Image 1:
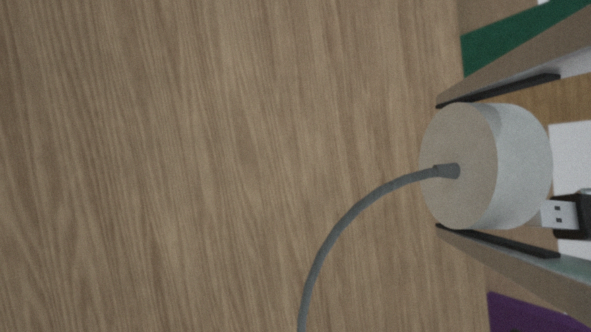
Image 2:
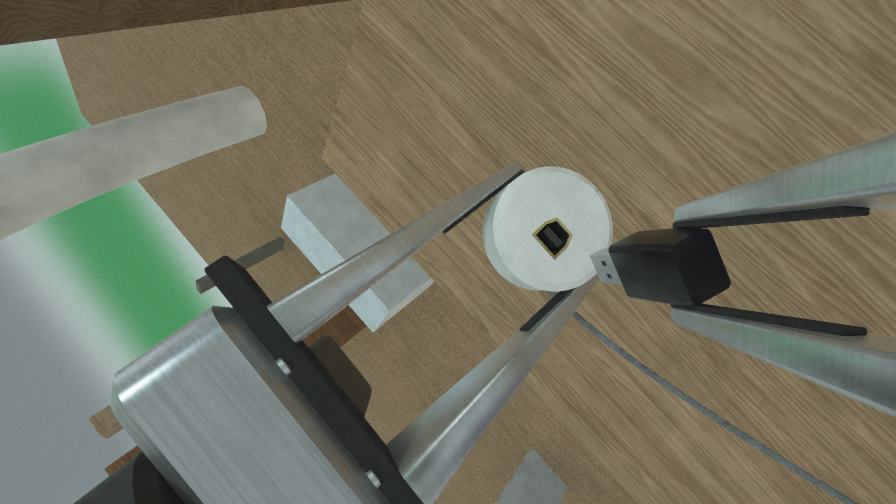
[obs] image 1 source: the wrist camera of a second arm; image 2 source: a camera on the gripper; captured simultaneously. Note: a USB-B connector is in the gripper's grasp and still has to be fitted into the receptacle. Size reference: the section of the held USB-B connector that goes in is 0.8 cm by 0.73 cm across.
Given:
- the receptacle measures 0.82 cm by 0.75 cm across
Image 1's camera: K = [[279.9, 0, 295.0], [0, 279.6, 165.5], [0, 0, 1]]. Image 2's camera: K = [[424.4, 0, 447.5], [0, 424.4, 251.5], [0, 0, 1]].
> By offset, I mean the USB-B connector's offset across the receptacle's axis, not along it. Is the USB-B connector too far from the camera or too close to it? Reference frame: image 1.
Too far from the camera, by 4.3 mm.

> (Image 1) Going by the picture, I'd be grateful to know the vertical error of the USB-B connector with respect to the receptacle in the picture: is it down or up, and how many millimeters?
Down, 12.4 mm

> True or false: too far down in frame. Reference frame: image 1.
True

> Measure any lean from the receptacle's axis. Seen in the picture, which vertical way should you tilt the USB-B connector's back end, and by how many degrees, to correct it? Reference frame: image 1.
Up, 4.5°
